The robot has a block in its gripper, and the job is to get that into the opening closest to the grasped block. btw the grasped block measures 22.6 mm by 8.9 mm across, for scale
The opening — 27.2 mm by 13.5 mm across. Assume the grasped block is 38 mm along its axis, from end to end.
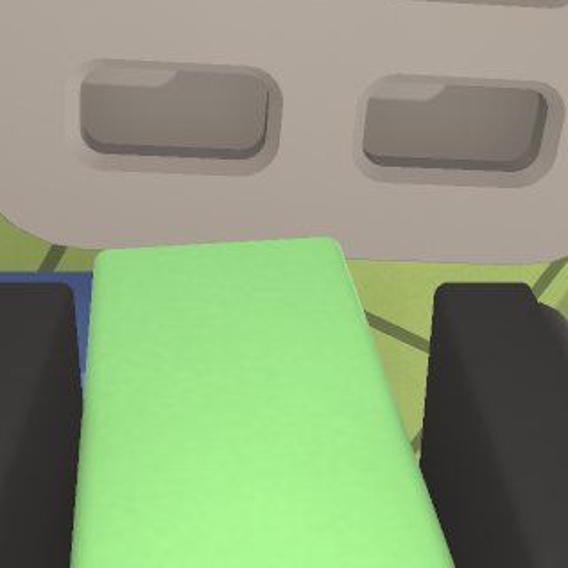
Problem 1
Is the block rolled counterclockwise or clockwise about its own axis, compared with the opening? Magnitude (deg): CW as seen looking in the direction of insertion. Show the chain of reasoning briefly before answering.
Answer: Across its leading end, its midline runs from (96, 289) to (338, 273)
Matched to the opening, that would run from (96, 281) to (337, 280)
So it's rolled about 4° counterclockwise
Answer: counterclockwise, 4°
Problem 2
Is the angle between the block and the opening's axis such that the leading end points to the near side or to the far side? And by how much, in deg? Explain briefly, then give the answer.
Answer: If it were straight, the block would be seen about 32° from end-on
It's seen about 36° from end-on
Its back end leans 36 - 32 = 4° to the far side, so its leading end points to the near side
Answer: near side, 4°
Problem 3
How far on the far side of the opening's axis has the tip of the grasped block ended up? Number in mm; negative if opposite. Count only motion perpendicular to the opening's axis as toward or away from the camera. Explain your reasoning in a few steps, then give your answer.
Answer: Leading end at (219, 281), opening at (174, 119)
Gap along the axis ≈ 48.1 mm
Pushed straight in, it lands at (213, 101)
Its miss has a component of 19.4 px to the near side
Scale that way ≈ 6.52 px/mm
Offset = 19.4 / 6.52 = 3.0 mm
Answer: -3.0
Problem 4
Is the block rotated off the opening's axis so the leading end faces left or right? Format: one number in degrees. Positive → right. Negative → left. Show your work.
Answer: Leading end at (219, 281)
20 mm back along its center line: (240, 442)
If it were straight, that would be at (223, 428)
The difference has a component of 18.2 px right
At about 13.69 px/mm, that's 18.2 / 13.69 = 1.3 mm
Its back end leans asin(1.3 / 20) = 4° that way, so its leading end points left
Answer: -4
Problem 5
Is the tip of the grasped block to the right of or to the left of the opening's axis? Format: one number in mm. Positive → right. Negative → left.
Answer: 5.6
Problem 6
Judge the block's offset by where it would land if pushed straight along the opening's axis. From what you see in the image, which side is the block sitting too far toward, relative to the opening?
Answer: The right
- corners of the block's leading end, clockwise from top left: (92, 248), (340, 234), (336, 311), (99, 327)
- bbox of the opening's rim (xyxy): [78, 69, 272, 166]
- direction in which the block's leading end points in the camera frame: [-0.11, -0.44, 0.89]
